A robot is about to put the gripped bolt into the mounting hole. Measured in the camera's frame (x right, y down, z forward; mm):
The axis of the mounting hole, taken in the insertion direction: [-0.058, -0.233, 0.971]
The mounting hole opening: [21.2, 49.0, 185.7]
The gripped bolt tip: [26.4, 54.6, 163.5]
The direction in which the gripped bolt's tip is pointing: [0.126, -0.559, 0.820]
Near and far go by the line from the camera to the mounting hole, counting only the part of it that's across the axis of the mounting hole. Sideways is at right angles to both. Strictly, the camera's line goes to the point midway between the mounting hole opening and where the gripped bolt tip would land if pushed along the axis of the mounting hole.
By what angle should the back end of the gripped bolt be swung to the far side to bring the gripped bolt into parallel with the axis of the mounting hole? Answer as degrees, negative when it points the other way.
-16
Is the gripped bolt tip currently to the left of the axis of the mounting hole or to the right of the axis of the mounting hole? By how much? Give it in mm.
Right, 4 mm
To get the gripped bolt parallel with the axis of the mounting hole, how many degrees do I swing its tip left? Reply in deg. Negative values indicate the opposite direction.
17
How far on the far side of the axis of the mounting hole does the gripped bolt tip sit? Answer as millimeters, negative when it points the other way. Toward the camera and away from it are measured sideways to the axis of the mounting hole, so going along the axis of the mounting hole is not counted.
2
